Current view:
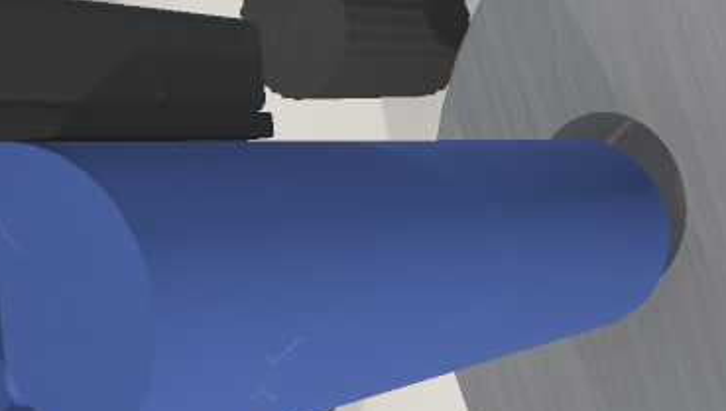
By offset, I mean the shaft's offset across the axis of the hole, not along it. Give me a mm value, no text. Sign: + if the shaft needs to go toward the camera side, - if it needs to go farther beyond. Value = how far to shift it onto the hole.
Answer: 1.1
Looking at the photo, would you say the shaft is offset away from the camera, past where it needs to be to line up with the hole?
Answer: Yes
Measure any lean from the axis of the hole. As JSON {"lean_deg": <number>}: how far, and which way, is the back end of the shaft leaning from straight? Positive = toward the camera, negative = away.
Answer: {"lean_deg": 9.8}
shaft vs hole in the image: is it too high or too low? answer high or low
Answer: low
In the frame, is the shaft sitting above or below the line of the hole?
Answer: Below
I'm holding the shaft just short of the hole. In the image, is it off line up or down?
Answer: down
